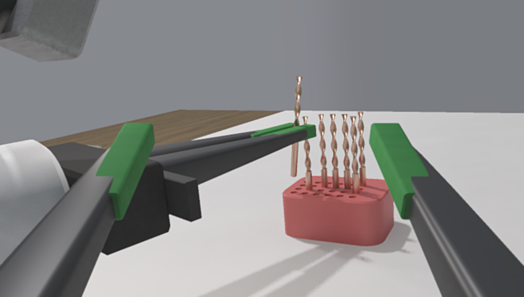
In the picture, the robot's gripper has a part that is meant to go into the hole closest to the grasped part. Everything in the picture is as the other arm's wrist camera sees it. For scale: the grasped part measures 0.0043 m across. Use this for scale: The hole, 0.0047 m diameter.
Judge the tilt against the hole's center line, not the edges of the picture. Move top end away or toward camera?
away
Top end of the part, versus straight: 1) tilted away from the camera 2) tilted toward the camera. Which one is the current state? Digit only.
2
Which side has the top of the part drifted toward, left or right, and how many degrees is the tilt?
Right, 6.7°
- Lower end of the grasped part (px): x=293, y=176
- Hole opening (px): x=293, y=192
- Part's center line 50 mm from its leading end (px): x=297, y=99
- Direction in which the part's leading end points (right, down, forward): [-0.03, 0.94, 0.33]
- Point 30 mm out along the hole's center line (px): x=290, y=147
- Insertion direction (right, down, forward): [0.08, 0.97, 0.22]
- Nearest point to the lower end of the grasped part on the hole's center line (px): x=292, y=176
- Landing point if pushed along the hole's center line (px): x=294, y=192
